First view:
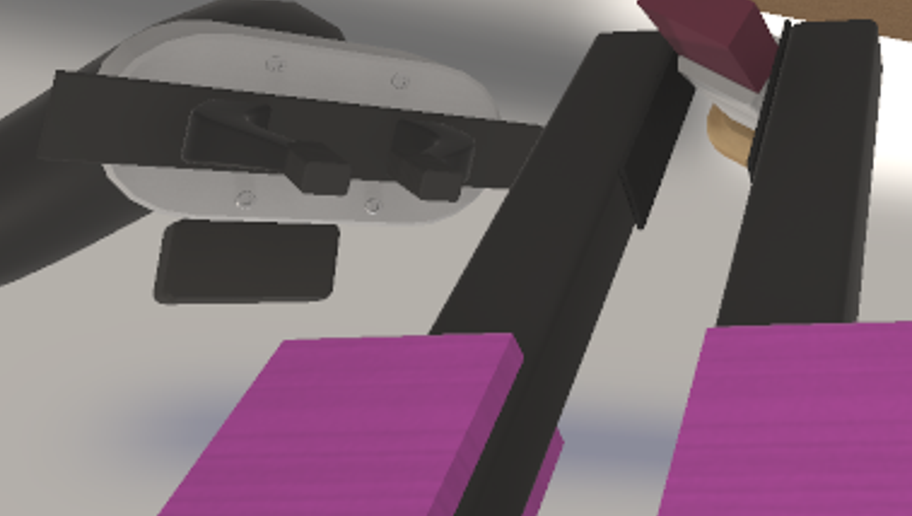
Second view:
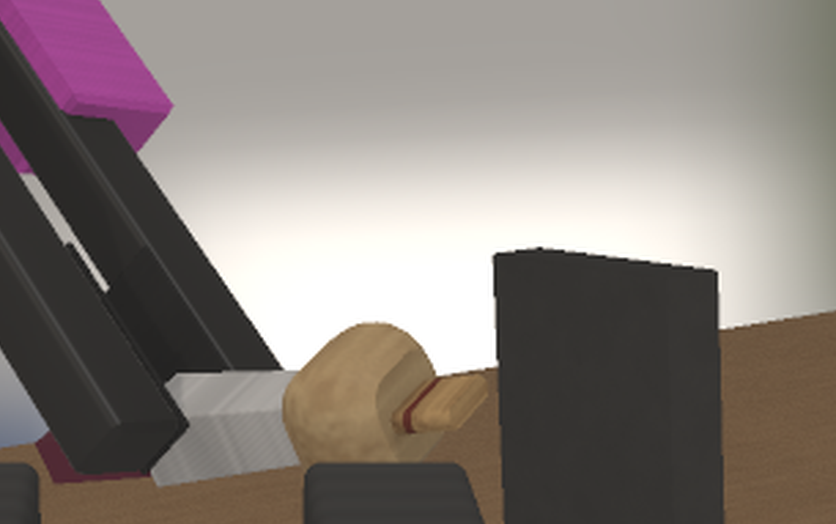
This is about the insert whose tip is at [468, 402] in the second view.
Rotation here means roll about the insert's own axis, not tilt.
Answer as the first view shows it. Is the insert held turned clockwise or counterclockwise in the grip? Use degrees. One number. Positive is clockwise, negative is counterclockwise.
29
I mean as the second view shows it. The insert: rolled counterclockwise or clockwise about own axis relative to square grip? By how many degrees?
counterclockwise, 29°
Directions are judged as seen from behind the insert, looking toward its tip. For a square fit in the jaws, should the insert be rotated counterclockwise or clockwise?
counterclockwise
